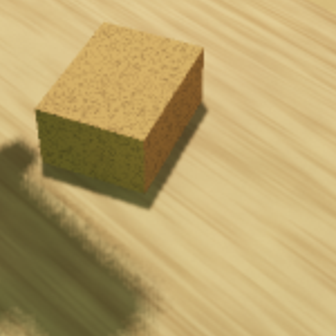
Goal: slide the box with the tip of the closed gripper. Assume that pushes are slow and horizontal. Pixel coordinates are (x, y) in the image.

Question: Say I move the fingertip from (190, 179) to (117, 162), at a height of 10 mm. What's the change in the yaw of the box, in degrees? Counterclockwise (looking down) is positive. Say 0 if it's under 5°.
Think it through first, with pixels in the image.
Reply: In the image, it goes mostly left.
The center of mass is at (123, 104). Projected to the push's height, it's at (123, 113).
The push's line passes below the center of mass.
Pushing left, below the center of mass, turns it clockwise.
Answer: -24
